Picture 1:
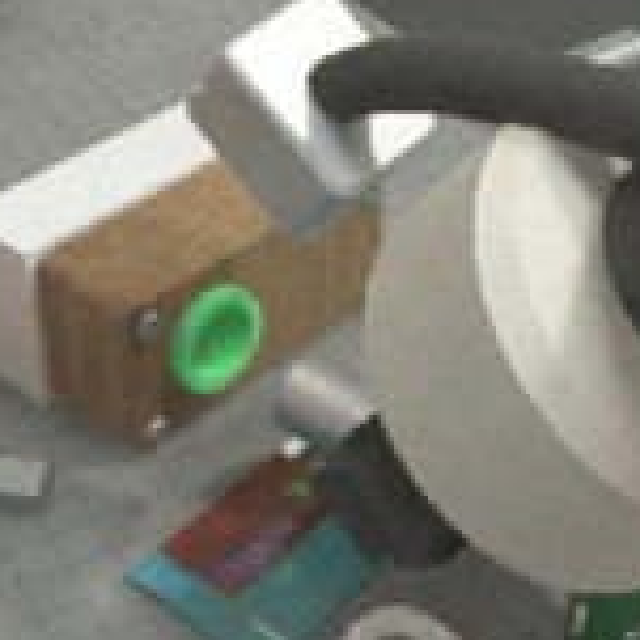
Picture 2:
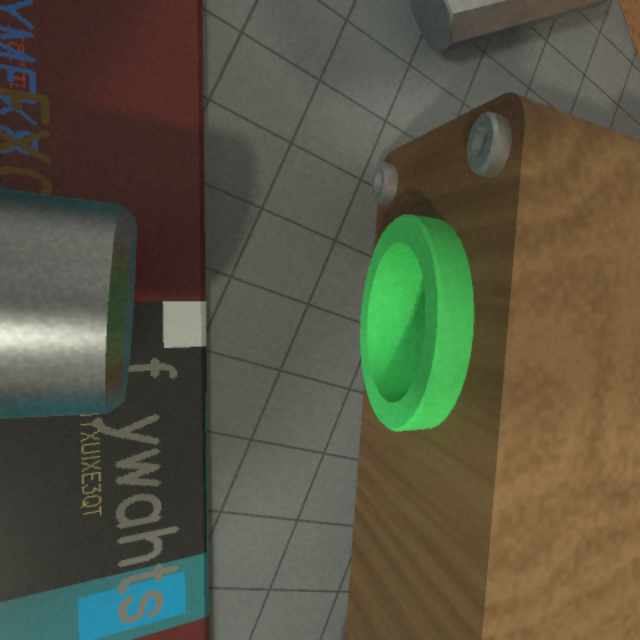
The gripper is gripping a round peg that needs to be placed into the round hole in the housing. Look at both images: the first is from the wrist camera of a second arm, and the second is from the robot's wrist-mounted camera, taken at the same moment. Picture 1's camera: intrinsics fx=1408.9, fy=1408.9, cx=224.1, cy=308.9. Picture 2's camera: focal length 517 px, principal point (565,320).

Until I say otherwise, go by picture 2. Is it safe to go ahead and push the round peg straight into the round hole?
Yes. It's lined up and straight, so guide it straight in.

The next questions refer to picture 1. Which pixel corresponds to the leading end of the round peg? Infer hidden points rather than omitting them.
(299,390)

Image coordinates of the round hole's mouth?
(222,344)

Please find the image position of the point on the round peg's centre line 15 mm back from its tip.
(348,418)

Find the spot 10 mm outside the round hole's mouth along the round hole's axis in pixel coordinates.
(252,361)

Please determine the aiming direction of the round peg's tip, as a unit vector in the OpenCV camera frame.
[-0.71, -0.40, 0.58]

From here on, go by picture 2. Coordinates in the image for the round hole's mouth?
(392,321)

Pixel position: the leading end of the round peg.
(130,309)

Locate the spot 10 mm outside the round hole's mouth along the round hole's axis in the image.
(307,317)

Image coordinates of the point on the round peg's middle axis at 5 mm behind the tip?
(58,305)

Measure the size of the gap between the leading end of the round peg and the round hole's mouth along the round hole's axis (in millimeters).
25.7 mm

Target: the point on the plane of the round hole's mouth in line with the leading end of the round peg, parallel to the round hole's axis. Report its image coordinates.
(392,321)

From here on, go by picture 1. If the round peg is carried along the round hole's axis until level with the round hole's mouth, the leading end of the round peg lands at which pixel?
(222,344)
